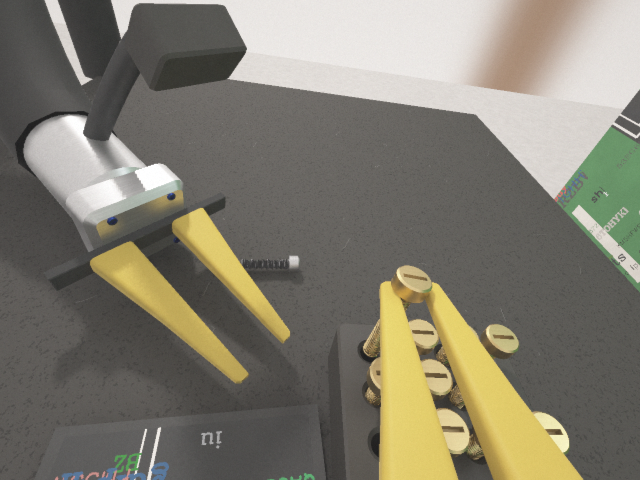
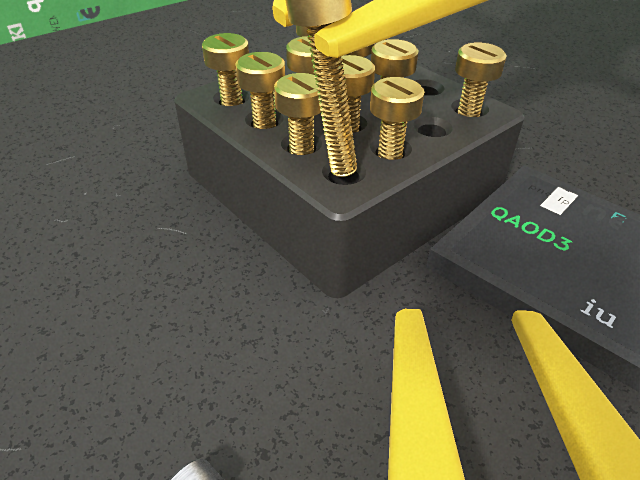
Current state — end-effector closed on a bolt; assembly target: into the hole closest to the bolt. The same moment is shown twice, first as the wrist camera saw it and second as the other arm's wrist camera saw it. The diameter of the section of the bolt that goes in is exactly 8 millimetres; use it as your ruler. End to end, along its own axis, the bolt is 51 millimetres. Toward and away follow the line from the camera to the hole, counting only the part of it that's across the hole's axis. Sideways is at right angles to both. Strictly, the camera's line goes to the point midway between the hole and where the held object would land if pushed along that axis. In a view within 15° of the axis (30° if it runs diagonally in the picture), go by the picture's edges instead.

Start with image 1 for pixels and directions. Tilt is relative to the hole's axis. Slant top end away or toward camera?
toward
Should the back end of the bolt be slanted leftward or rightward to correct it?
It should be slanted leftward.
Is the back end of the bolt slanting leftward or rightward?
It slants rightward.
